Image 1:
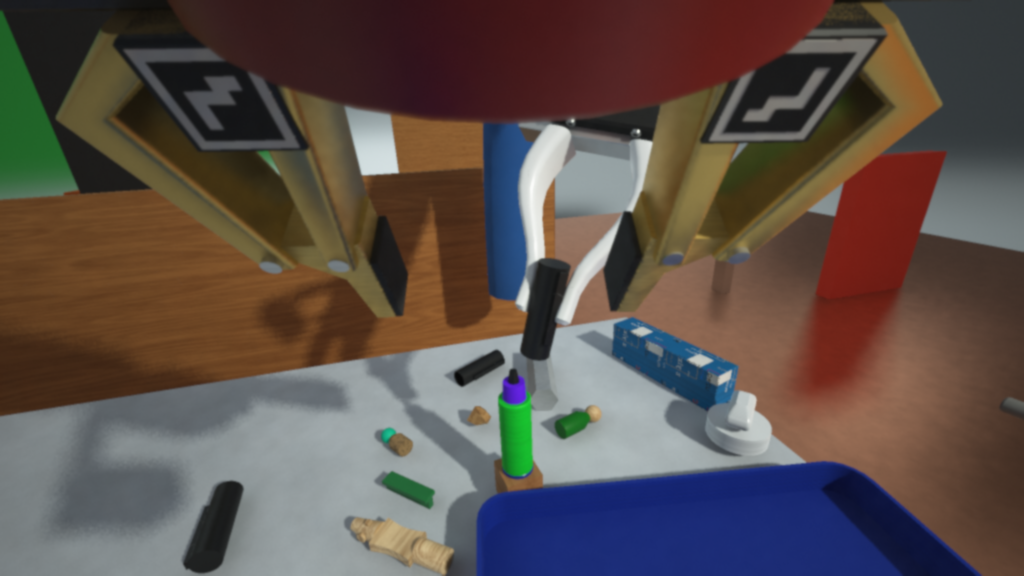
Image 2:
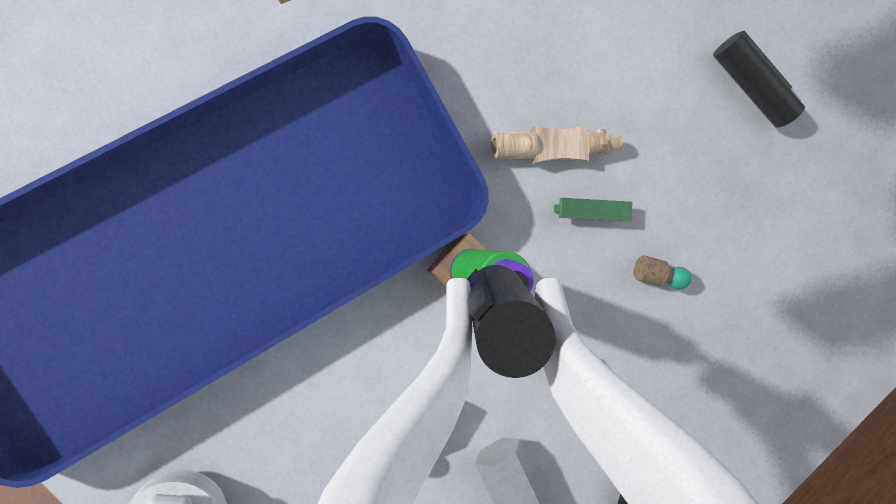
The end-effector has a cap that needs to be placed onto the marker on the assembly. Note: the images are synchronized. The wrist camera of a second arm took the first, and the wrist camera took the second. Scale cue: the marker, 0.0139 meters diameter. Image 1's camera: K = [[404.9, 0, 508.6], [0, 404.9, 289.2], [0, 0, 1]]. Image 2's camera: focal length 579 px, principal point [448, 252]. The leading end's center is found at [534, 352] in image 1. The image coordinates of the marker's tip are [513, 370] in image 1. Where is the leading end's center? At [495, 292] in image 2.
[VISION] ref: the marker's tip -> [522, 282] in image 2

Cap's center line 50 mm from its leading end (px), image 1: [553, 266]
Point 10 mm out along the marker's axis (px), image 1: [512, 354]
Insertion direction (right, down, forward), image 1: [0.04, 0.93, 0.37]
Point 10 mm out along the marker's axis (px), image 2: [533, 284]
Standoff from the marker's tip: 13 mm
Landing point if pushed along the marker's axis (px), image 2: [484, 288]
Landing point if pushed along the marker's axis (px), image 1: [535, 373]
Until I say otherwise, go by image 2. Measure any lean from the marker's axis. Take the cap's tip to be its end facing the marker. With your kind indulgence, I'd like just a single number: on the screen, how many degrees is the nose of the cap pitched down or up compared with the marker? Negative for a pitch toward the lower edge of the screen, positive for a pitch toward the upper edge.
+8°
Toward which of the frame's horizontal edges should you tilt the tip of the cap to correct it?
Toward the bottom edge
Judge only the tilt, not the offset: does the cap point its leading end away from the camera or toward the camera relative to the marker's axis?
Away
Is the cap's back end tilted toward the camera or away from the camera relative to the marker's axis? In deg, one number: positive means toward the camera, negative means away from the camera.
9
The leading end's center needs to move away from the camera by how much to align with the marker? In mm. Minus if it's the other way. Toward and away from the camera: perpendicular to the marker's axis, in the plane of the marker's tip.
12
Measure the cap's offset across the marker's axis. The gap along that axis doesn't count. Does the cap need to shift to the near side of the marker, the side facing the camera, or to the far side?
far
